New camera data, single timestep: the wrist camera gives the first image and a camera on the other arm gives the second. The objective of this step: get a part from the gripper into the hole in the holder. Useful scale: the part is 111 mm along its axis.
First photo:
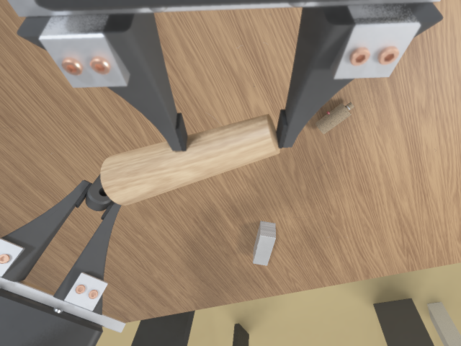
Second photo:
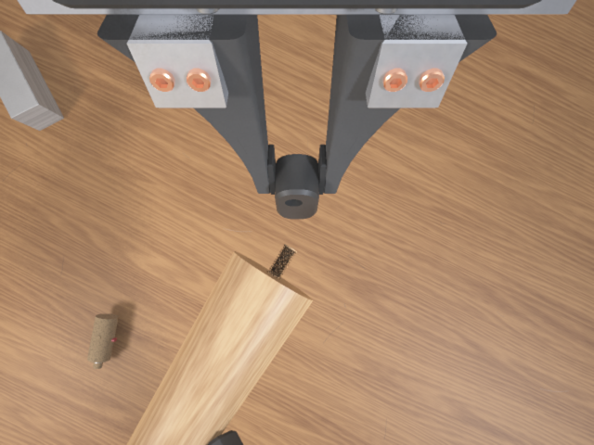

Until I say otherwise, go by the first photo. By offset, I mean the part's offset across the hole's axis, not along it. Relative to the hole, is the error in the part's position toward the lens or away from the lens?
Toward the lens
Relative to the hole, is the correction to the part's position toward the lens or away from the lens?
Away from the lens
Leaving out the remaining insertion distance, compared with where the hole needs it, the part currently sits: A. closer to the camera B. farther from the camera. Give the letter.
A
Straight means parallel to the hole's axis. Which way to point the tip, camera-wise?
Away from the camera.
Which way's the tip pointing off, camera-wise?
Toward the camera.
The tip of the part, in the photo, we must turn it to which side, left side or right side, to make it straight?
right
